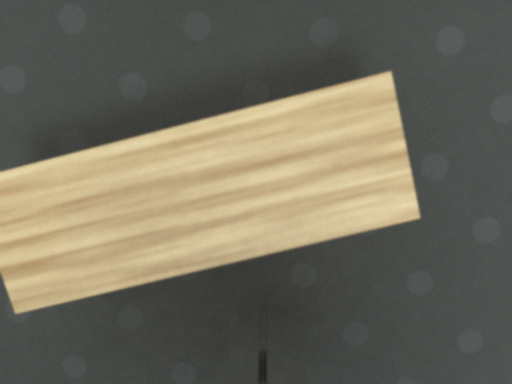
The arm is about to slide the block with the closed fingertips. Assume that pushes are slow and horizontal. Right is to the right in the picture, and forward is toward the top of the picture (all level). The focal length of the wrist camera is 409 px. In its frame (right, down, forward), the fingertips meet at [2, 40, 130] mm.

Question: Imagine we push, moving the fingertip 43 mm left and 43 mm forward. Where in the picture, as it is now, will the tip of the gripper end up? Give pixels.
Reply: [124, 184]

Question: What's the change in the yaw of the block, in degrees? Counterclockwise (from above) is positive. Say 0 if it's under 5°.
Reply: -29

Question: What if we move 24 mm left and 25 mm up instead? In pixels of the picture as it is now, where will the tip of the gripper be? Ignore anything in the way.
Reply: [170, 361]

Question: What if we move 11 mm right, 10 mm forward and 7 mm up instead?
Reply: [298, 298]
